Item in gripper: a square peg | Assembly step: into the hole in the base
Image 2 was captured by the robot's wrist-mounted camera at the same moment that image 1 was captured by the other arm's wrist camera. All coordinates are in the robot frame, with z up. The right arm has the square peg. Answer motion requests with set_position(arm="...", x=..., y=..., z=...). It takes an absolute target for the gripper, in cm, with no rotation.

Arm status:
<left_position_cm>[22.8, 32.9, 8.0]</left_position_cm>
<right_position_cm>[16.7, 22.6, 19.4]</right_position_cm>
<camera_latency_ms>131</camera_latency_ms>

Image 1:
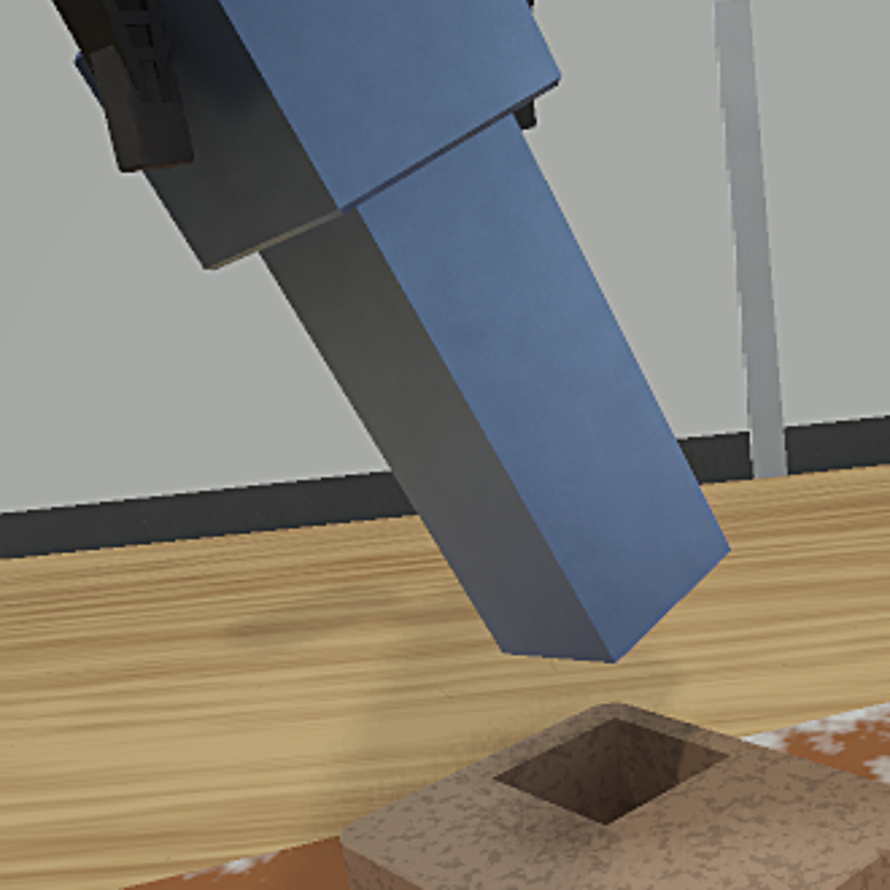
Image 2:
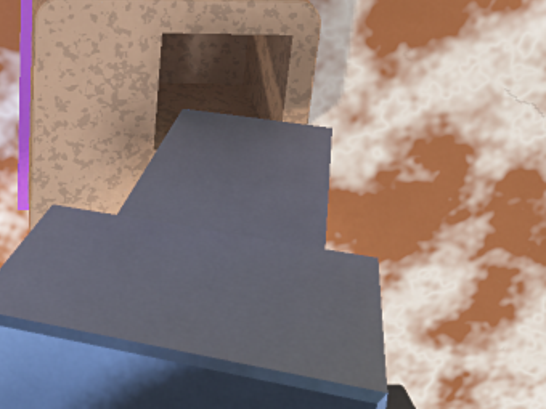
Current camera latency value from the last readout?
131 ms
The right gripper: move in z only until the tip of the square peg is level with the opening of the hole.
set_position(arm="right", x=16.7, y=22.6, z=15.6)
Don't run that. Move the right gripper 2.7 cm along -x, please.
set_position(arm="right", x=14.0, y=22.6, z=19.4)
